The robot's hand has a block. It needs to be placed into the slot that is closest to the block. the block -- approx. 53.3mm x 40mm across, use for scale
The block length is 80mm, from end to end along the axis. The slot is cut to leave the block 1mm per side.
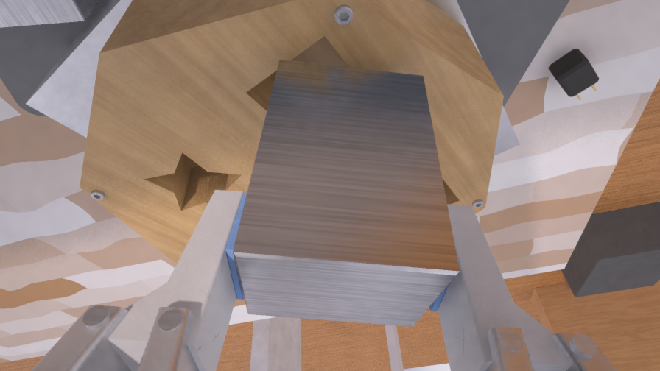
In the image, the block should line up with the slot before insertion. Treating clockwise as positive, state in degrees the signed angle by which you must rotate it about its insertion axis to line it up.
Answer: +49°
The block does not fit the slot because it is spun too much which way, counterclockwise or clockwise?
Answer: counterclockwise
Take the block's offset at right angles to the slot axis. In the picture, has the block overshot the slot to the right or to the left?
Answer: It has overshot to the right.
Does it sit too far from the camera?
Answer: No.
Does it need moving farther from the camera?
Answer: Yes.
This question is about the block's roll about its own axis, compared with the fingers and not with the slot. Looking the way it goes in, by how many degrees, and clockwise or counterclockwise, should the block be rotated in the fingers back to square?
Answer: It should be rotated 3° counterclockwise back to square.
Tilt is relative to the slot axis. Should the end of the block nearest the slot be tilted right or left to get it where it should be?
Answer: left
